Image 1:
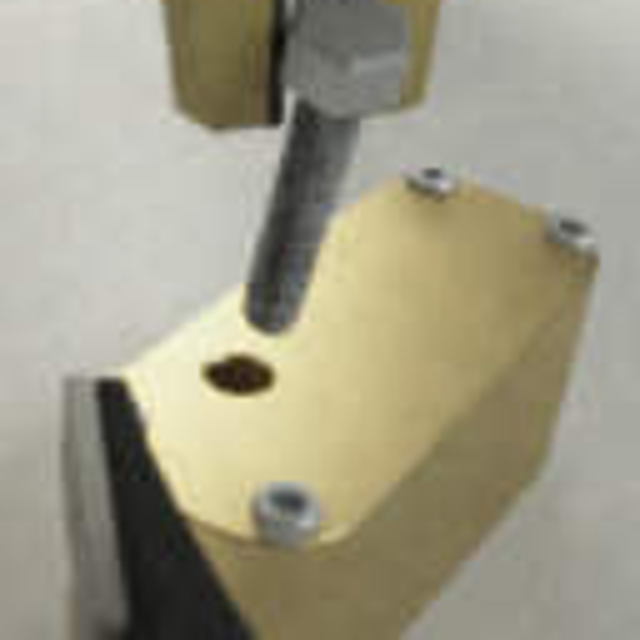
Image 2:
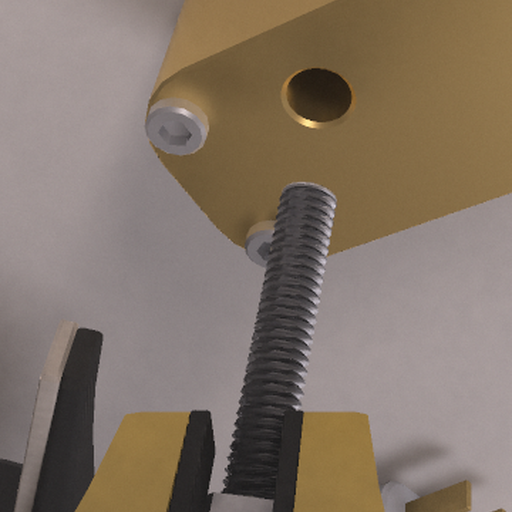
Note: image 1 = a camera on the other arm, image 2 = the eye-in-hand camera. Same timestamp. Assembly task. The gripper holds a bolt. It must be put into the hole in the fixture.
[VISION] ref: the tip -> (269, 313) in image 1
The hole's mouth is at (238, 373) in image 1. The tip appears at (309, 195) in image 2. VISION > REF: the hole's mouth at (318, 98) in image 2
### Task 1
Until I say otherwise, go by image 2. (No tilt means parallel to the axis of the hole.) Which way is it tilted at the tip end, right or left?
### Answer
right

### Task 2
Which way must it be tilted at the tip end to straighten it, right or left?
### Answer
left

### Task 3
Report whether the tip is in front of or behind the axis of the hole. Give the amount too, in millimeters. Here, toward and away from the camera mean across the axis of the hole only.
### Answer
4.6 mm behind

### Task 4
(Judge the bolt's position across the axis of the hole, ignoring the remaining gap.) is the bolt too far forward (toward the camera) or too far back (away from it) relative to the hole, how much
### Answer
too far back, 4.6 mm

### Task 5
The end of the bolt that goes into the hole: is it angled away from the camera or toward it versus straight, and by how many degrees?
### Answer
Toward the camera, 20°

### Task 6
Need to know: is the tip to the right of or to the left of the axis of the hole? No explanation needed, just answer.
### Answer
Right

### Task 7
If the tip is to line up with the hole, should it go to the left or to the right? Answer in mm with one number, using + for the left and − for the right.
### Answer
0.6
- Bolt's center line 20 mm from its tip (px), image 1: (310, 175)
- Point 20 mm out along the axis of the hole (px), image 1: (256, 205)
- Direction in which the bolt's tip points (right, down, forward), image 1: [-0.01, 0.59, 0.81]
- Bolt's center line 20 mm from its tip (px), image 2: (275, 377)
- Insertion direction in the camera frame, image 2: [0.05, -0.70, 0.71]
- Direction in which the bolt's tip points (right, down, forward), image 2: [0.13, -0.89, 0.44]
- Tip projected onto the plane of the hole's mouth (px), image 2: (318, 132)
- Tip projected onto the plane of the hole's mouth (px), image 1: (258, 399)
